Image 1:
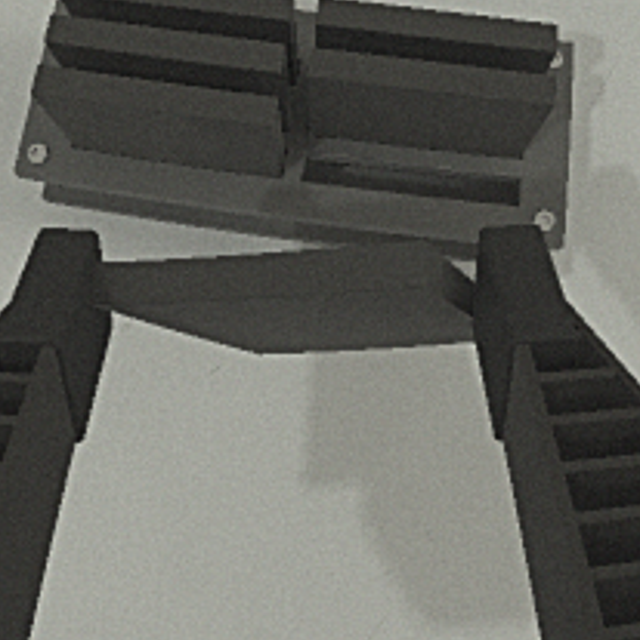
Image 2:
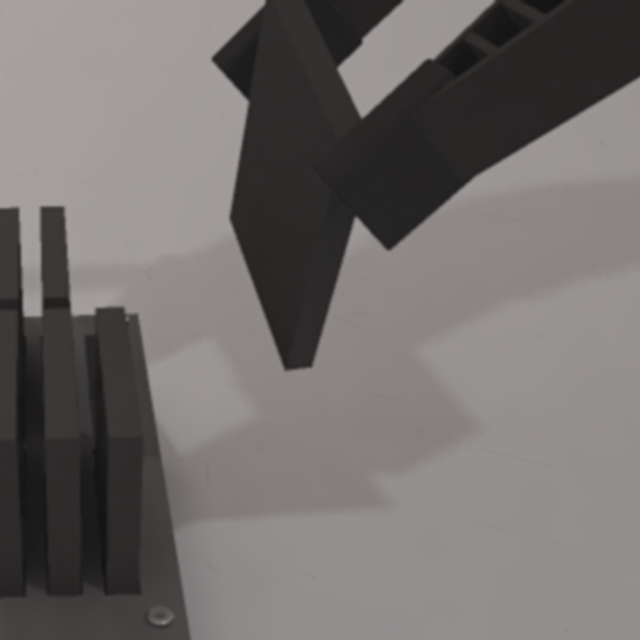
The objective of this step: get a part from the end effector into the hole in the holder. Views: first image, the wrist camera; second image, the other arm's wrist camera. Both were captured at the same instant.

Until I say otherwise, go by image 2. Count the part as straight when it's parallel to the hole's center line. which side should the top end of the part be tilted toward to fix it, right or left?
left

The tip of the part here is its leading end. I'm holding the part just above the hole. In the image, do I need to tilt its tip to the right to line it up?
Yes

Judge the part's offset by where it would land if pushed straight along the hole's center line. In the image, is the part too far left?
No

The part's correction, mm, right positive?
-39.9 mm

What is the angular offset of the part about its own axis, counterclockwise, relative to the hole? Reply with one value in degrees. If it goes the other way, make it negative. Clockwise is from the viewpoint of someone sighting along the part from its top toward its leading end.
+8

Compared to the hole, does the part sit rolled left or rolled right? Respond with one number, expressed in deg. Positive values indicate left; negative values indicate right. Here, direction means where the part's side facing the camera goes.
-8

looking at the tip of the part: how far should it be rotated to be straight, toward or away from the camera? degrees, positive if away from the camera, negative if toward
-19°

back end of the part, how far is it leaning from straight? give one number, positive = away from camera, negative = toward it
-19°
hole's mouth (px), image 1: (412, 179)
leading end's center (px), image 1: (378, 333)
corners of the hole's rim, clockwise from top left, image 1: (305, 152), (520, 177), (518, 206), (301, 180)
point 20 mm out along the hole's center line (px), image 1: (419, 156)
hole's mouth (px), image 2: (101, 382)
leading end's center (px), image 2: (268, 289)
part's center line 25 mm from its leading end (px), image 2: (285, 211)
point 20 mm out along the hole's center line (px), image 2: (102, 314)
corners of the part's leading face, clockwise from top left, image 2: (228, 218), (253, 215), (312, 368), (284, 371)
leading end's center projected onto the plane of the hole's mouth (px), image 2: (258, 387)
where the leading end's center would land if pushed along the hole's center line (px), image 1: (372, 345)

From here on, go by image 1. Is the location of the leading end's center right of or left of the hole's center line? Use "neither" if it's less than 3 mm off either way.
left

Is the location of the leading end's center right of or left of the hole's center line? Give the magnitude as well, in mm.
9.8 mm left
